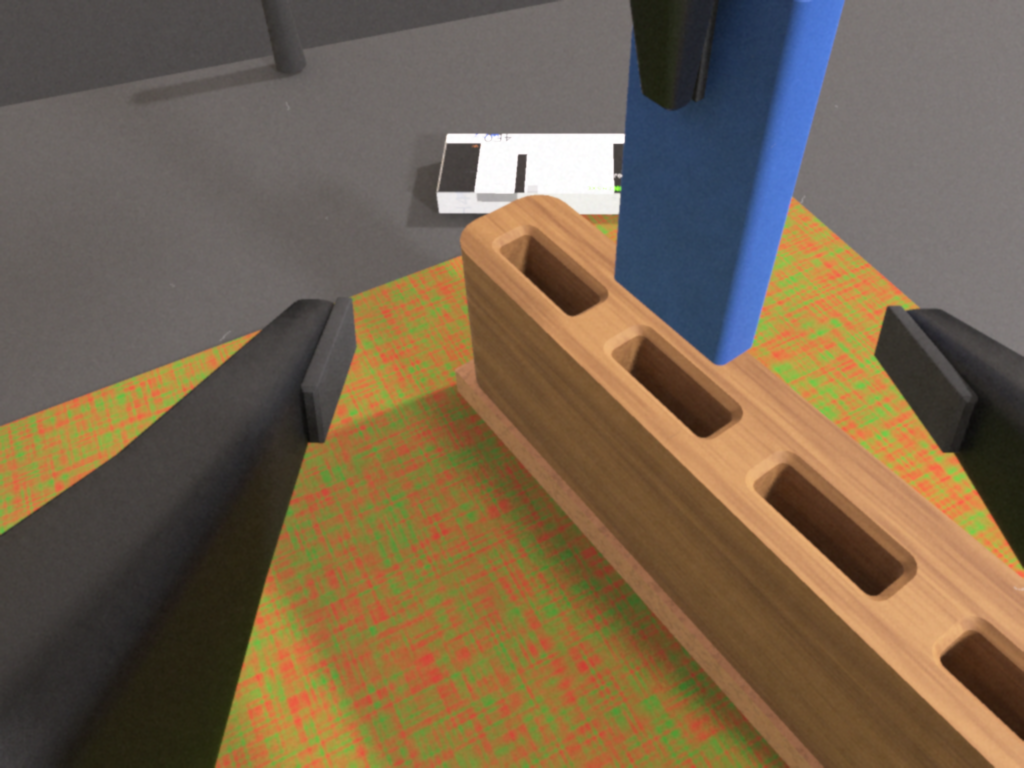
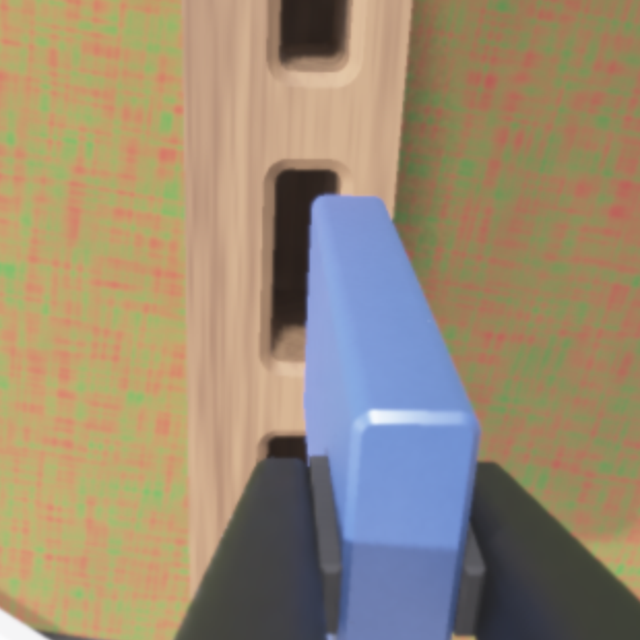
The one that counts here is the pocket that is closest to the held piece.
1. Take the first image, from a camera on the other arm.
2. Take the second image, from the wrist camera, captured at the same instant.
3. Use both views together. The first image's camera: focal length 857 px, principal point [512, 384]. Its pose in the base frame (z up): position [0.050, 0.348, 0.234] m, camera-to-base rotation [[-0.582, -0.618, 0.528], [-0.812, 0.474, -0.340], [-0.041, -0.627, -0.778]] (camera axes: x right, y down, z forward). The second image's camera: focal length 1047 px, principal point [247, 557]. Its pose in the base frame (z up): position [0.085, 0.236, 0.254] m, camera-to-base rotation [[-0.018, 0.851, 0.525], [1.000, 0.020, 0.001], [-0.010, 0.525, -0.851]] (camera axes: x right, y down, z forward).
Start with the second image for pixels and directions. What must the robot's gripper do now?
Move the held piece 5.0 mm to the left and 2.3 mm further from the camera. Then slide it straight in.
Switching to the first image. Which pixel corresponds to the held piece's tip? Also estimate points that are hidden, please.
[680, 311]
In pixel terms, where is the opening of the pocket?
[670, 379]
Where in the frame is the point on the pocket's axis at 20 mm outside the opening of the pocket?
[680, 322]
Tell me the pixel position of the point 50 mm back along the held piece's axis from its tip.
[713, 103]
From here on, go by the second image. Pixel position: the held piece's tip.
[342, 309]
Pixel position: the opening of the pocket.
[304, 273]
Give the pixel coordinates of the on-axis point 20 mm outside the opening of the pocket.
[309, 310]
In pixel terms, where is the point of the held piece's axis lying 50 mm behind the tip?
[373, 459]
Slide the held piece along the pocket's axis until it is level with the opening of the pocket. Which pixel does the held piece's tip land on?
[330, 255]
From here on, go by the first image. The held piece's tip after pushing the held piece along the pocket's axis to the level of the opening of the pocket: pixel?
[666, 396]
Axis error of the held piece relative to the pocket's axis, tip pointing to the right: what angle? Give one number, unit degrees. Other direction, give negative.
0
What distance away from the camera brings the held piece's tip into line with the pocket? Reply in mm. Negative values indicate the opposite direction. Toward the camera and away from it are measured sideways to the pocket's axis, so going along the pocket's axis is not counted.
5.5
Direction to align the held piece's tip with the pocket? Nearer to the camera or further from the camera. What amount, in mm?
Further, 5.5 mm
